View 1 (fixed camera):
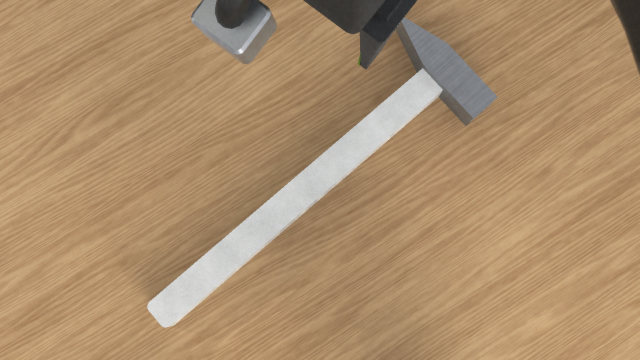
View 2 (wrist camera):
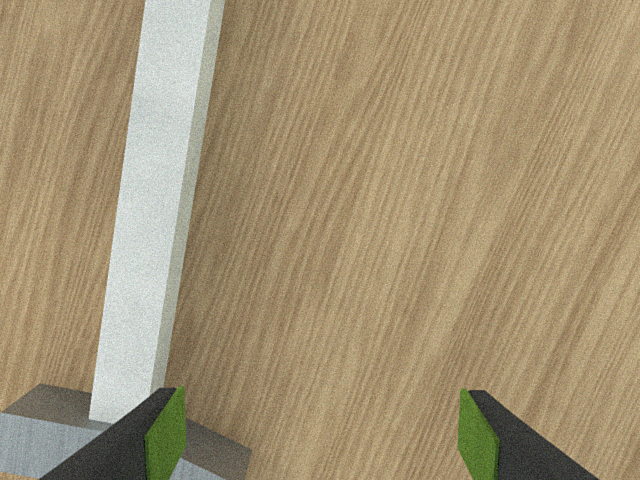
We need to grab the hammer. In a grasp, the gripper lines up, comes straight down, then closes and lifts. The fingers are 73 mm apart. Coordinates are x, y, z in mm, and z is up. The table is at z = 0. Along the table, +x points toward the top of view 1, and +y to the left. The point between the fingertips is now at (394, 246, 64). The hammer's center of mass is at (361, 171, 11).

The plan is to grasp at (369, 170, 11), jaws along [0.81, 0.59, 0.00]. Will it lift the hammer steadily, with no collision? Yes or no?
No
